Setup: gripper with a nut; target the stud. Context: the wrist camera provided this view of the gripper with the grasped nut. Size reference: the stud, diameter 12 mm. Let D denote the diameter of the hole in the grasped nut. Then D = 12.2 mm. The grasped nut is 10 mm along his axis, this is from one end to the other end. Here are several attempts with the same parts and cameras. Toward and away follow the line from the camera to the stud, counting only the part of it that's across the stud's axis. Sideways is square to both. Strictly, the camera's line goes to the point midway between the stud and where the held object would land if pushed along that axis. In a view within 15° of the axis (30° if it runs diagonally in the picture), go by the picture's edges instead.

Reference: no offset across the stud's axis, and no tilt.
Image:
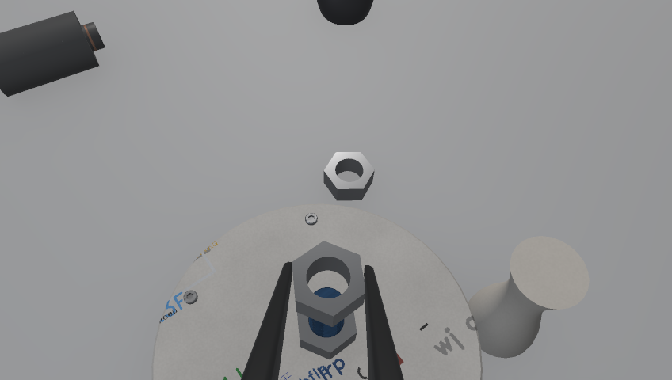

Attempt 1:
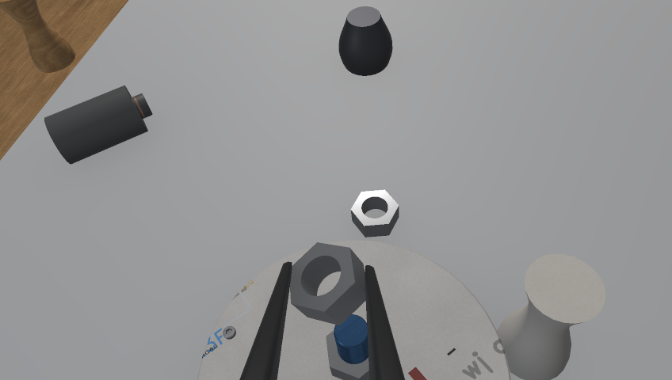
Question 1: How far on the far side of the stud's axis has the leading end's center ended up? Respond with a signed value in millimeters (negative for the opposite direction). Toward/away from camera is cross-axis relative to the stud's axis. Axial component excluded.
1.1

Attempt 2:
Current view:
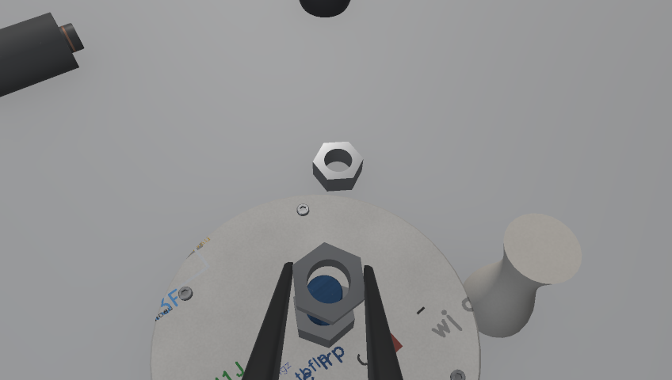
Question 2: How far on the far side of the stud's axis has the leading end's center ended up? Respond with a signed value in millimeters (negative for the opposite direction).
-2.0

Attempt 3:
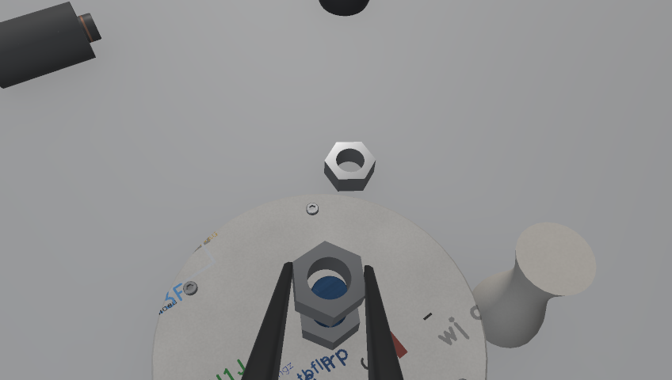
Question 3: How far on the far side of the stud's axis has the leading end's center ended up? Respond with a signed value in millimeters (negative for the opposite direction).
-1.8

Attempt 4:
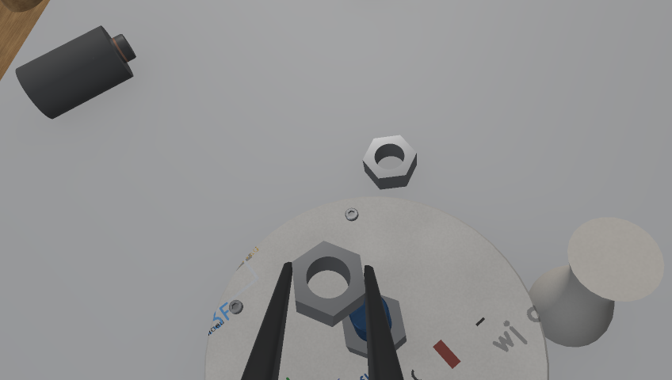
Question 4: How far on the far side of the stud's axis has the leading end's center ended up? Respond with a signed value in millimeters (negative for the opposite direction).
9.0

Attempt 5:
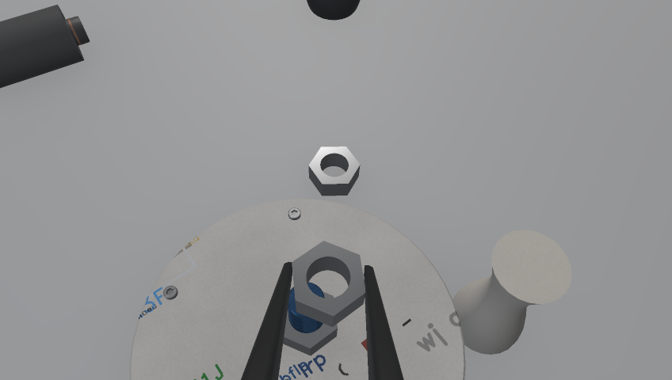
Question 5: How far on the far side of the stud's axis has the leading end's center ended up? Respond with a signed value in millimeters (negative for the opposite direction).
-0.7

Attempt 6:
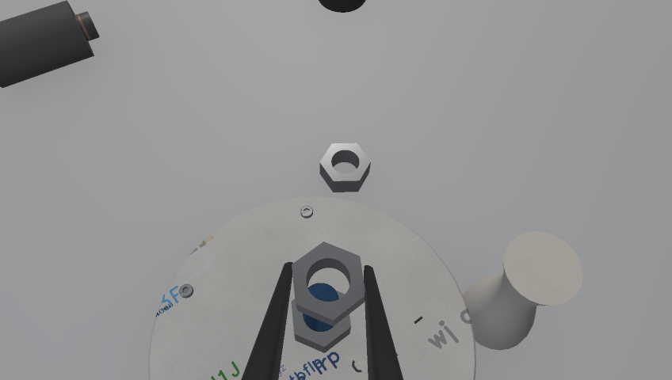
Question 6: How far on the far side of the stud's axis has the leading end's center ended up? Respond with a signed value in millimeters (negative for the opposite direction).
-0.2

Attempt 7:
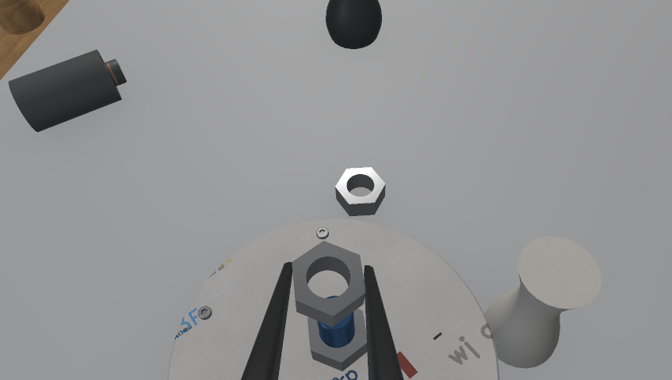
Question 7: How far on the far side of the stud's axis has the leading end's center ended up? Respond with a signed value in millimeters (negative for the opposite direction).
1.2
